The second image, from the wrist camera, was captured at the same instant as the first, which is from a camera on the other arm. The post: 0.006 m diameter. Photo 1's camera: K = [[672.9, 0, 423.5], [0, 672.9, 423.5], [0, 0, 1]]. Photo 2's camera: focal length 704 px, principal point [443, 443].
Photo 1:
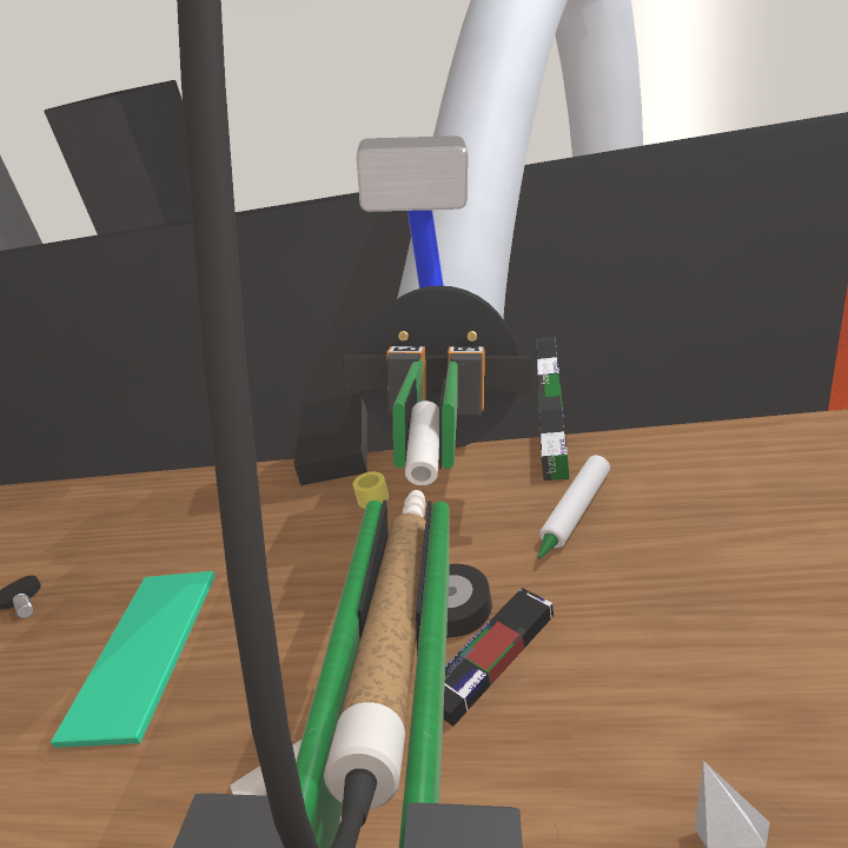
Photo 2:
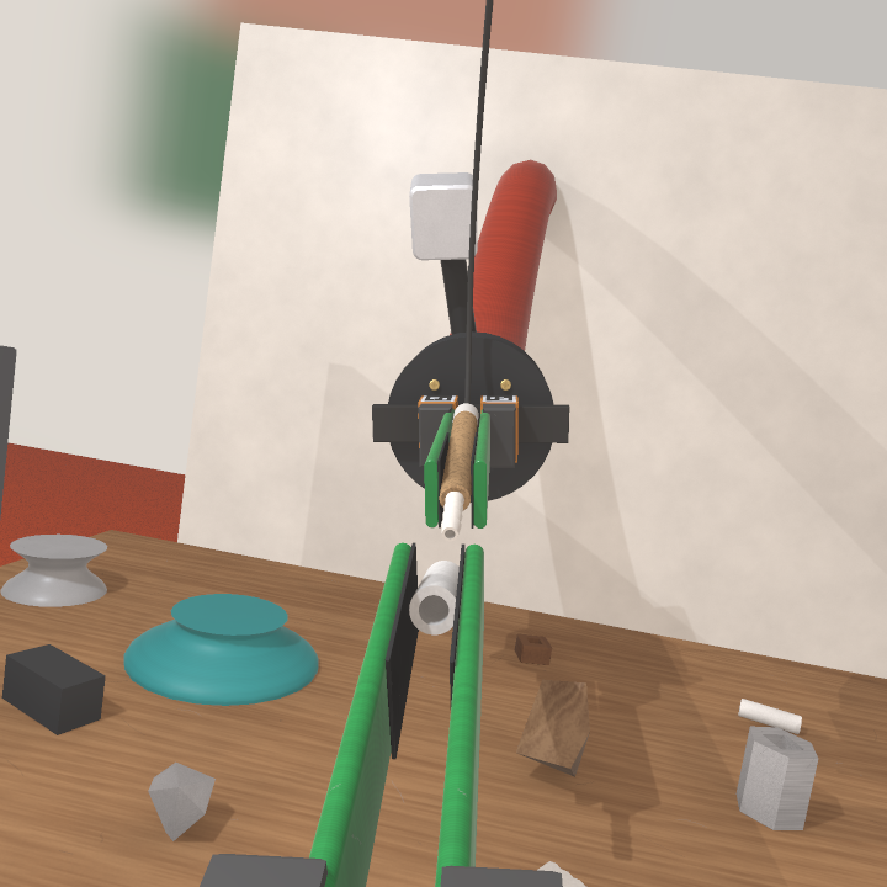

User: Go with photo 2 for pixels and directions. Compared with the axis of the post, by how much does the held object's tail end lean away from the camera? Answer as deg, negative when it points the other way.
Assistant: -22
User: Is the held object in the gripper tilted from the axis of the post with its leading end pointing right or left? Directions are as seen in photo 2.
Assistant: Right
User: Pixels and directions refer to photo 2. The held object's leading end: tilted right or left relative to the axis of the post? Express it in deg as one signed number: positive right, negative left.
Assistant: 3
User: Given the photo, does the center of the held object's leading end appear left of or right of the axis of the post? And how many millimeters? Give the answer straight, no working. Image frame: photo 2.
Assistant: Right, 0.3 mm
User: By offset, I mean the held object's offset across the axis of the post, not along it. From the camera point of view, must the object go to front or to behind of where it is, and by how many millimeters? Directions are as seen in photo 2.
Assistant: To front, 0.9 mm
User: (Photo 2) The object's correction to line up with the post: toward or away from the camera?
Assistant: Toward
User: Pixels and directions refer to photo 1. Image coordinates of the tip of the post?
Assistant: [416, 497]
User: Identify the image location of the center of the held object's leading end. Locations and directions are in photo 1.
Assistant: [421, 473]
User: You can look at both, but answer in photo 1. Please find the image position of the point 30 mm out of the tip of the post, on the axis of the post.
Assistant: [423, 464]
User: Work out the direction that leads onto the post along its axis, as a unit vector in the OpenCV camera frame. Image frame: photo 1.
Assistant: [-0.06, 0.26, -0.96]
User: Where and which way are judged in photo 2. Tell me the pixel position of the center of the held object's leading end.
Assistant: [444, 580]
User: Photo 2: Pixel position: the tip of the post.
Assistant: [450, 534]
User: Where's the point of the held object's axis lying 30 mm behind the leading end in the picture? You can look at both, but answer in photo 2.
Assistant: [435, 607]
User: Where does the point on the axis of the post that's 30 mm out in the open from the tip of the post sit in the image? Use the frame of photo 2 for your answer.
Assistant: [442, 592]
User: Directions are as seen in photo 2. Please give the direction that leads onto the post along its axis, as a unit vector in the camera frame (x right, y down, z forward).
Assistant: [0.08, -0.37, 0.93]
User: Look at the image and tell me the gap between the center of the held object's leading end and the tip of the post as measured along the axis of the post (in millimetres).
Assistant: 23.0 mm
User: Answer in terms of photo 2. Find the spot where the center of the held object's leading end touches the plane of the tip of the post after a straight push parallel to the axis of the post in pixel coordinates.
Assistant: [450, 537]
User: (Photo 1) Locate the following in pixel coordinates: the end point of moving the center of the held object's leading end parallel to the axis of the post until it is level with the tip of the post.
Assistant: [416, 500]
